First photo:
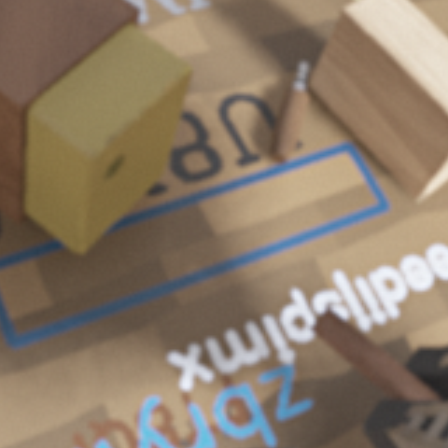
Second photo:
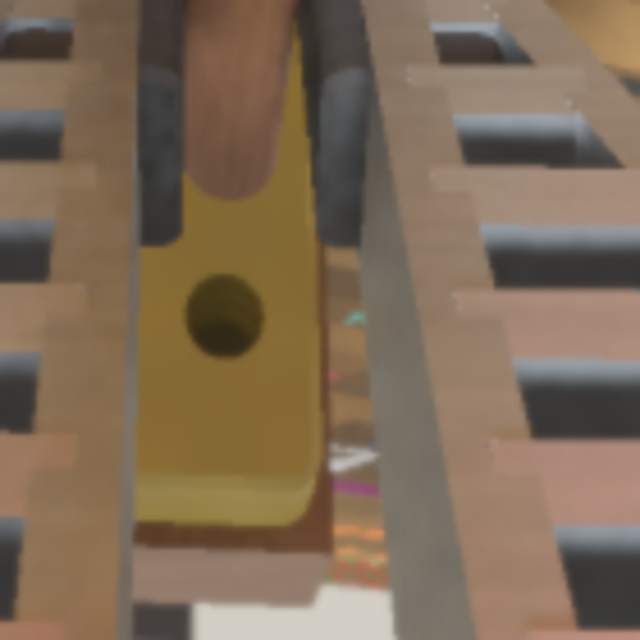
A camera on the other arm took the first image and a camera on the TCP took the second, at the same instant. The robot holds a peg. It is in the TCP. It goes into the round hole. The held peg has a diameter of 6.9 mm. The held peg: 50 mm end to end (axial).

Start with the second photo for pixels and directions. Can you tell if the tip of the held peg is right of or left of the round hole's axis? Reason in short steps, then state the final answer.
Tip at [229, 150], round hole at [224, 315]
Gap along the axis ≈ 57.9 mm
Pushed straight in, it lands at [214, 354]
Its miss has a component of 10.8 px left
Scale that way ≈ 10.33 px/mm
Offset = 10.8 / 10.33 = 1.0 mm
Answer: left
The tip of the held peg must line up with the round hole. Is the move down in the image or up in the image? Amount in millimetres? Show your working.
Tip at [229, 150], round hole at [224, 315]
Gap along the axis ≈ 57.9 mm
Pushed straight in, it lands at [214, 354]
Its miss has a component of 38.5 px down in the image
Scale that way ≈ 11.21 px/mm
Offset = 38.5 / 11.21 = 3.4 mm
Answer: up, 3.4 mm
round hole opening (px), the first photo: [114, 167]
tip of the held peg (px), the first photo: [318, 316]
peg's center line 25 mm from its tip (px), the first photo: [404, 389]
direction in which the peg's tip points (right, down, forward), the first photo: [-0.73, -0.62, 0.29]
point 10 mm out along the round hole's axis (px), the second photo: [226, 287]
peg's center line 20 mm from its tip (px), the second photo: [237, 43]
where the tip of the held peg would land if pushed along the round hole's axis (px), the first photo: [118, 157]
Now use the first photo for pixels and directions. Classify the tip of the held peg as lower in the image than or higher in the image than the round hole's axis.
higher
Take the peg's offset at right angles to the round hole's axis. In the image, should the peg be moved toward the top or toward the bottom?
Bottom
